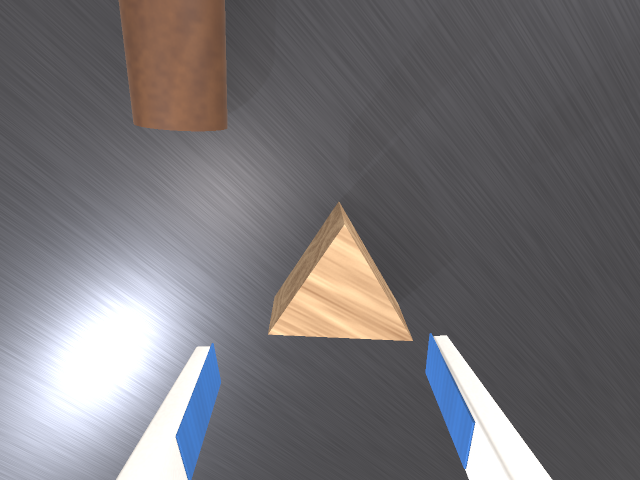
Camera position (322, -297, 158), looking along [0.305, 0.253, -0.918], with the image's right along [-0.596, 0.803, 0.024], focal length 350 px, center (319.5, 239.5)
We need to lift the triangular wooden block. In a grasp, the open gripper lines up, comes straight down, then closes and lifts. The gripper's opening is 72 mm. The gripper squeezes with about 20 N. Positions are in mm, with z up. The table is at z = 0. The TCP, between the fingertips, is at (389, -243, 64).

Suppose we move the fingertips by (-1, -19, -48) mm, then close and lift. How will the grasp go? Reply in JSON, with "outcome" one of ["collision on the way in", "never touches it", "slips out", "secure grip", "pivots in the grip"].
{"outcome": "collision on the way in"}

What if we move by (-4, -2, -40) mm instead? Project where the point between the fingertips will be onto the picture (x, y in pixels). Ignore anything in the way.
(321, 286)

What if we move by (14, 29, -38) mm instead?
(350, 348)

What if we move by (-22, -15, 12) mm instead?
(327, 313)

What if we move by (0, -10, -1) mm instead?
(298, 343)

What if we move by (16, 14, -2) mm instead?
(327, 400)

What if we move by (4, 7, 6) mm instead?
(332, 386)

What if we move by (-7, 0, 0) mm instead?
(334, 345)
